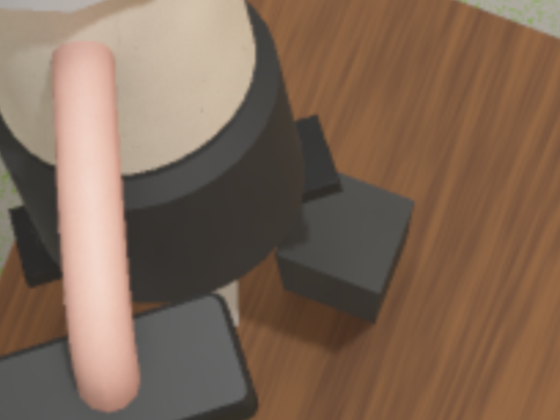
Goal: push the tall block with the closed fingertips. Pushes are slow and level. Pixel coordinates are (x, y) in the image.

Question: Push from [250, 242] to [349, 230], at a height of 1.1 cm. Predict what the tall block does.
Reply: It slides, and turns clockwise by about 40° (seen from above).
